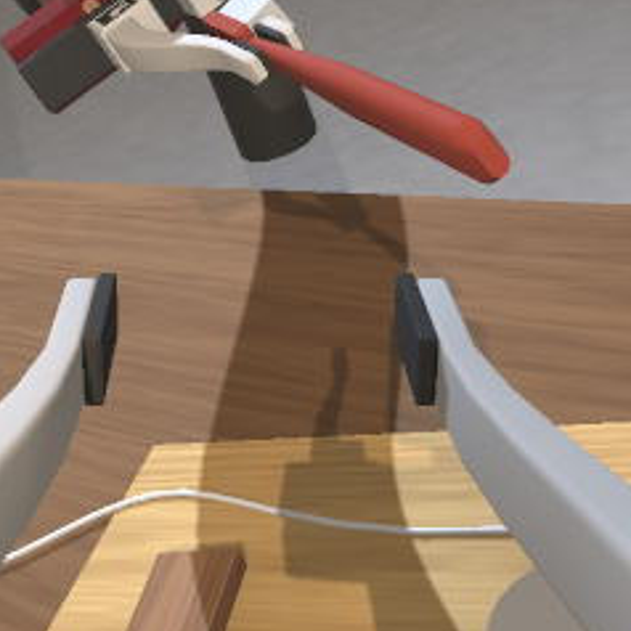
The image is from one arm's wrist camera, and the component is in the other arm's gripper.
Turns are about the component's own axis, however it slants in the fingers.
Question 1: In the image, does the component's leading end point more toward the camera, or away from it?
Toward
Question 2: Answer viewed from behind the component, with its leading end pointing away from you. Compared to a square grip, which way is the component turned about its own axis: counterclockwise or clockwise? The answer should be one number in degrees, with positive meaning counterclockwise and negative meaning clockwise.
-9
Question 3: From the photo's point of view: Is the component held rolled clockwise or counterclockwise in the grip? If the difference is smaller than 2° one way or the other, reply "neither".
Counterclockwise
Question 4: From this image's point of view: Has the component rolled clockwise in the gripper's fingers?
No
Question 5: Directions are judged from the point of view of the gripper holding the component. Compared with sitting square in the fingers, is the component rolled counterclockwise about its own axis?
No
